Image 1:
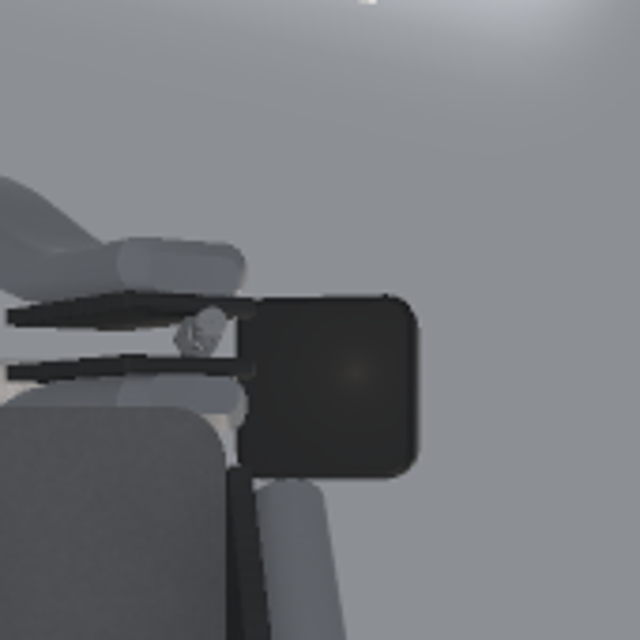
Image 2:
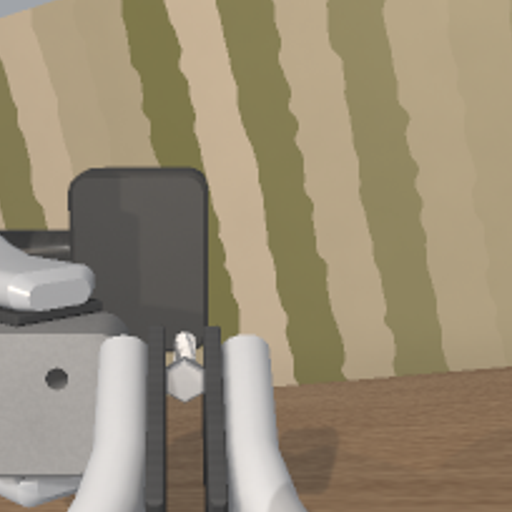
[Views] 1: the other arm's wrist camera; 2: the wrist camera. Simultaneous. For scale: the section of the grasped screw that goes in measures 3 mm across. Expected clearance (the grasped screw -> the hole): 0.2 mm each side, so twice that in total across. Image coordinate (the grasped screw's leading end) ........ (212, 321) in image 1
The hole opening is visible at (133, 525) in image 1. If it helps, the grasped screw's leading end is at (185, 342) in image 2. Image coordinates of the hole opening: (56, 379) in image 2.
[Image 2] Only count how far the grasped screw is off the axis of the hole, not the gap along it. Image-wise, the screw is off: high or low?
High

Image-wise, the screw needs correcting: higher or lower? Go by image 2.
Lower
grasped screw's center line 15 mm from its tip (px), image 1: (201, 334)
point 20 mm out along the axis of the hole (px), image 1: (126, 516)
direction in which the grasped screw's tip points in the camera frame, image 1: [0.00, 0.02, -1.00]
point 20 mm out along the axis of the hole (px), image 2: (40, 418)
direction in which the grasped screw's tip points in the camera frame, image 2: [0.02, -0.25, 0.97]
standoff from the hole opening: 10.6 mm
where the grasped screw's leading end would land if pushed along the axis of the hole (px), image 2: (184, 326)
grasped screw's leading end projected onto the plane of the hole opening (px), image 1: (222, 312)
